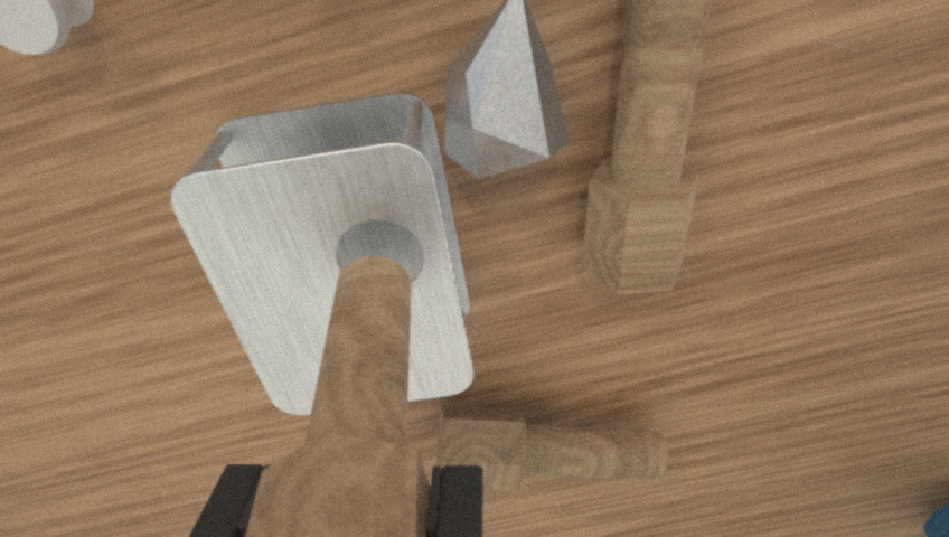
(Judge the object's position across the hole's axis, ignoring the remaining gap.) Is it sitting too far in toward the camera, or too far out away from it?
Too far out away from it
